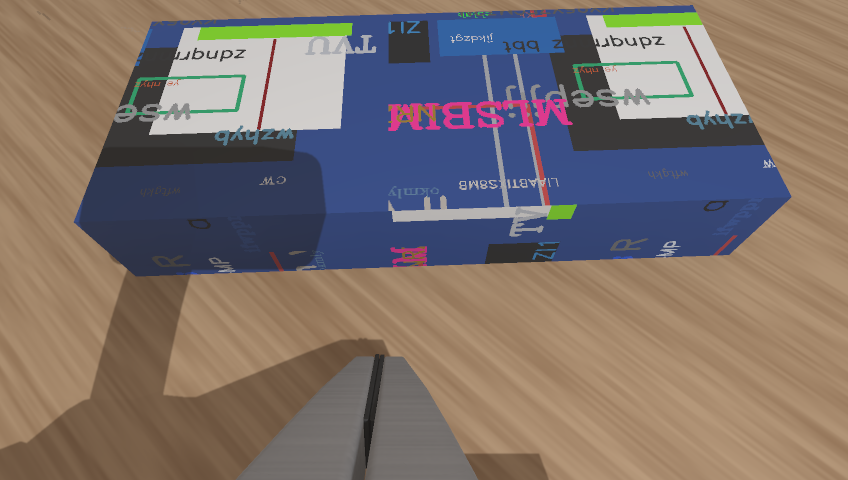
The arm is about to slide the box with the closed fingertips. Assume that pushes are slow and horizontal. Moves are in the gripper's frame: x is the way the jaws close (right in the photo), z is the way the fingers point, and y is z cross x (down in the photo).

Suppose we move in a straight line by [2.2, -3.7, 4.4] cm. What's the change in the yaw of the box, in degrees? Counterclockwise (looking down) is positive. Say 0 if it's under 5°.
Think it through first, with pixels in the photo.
The push goes from [380, 375] to [471, 160].
In the photo, it goes mostly up.
The center of mass is at [429, 133]. Projected to the push's height, it's at [429, 146].
The push's line passes right of the center of mass.
Pushing up, right of the center of mass, turns it counterclockwise.
Answer: 16
